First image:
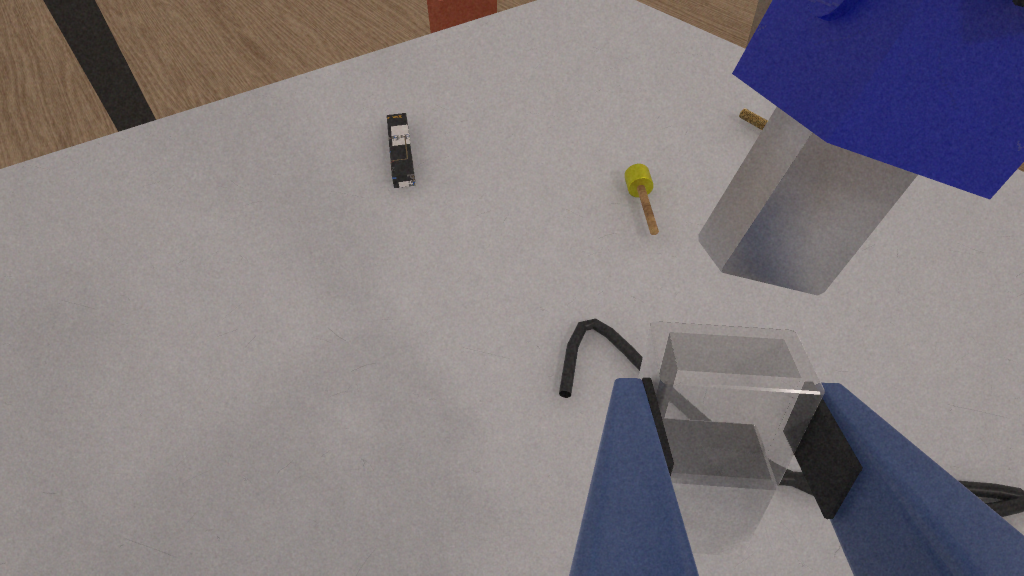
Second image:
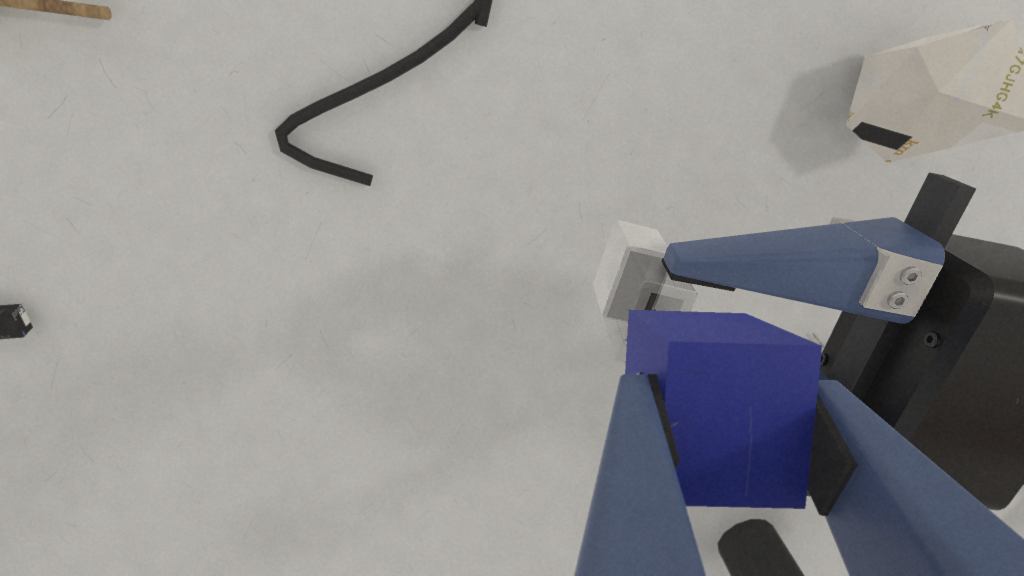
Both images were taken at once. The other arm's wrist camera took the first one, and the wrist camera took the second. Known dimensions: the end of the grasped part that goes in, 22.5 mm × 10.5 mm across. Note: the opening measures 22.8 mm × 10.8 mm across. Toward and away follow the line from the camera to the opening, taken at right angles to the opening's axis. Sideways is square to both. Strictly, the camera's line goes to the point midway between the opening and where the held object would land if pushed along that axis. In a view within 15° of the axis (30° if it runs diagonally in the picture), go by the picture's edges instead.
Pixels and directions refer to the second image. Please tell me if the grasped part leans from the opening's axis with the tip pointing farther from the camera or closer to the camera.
farther
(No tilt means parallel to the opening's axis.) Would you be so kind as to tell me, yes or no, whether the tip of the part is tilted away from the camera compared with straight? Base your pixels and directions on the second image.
Yes
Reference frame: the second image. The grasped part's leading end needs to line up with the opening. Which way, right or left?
right
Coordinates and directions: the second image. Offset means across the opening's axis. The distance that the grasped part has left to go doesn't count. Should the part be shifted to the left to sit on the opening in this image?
No
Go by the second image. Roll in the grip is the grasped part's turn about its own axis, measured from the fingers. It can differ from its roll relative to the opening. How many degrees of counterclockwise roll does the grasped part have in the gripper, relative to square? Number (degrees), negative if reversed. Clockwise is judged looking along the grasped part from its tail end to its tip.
0
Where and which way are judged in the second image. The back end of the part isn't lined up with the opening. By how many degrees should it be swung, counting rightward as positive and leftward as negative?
-8°
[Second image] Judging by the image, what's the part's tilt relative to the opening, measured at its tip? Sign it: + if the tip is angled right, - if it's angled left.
-8°
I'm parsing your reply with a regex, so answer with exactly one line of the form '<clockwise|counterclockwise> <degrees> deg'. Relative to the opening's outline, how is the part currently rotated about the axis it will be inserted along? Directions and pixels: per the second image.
counterclockwise 12 deg
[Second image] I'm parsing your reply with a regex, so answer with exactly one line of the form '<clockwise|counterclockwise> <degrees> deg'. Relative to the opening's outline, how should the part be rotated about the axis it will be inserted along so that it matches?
clockwise 12 deg
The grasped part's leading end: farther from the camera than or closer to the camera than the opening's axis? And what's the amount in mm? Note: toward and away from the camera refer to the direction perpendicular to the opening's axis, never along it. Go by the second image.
closer, 4 mm
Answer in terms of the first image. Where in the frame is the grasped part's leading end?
x=757, y=268
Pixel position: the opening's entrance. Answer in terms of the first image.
x=732, y=354
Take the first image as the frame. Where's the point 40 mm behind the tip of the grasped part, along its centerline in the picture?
x=910, y=50
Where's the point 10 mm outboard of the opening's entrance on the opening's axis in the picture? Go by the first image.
x=746, y=314
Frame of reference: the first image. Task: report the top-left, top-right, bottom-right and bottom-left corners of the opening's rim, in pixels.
x=669, y=331, x=784, y=339, x=801, y=378, x=677, y=370
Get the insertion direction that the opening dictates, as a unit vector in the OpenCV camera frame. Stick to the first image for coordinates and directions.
[-0.03, 0.80, 0.60]
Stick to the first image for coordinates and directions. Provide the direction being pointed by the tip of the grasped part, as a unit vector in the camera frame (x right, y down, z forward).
[-0.34, 0.78, 0.53]
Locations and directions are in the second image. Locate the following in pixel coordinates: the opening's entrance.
x=655, y=327
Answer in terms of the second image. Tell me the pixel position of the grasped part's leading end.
x=654, y=349
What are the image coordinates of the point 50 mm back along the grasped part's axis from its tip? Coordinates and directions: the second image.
x=716, y=406
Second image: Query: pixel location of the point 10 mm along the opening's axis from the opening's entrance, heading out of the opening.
x=662, y=343
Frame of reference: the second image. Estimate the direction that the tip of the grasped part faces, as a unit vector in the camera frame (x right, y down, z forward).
[-0.02, -0.13, 0.99]
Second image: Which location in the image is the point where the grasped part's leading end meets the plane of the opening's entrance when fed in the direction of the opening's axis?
x=642, y=321
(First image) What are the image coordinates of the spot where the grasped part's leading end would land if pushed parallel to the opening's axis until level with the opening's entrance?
x=733, y=338
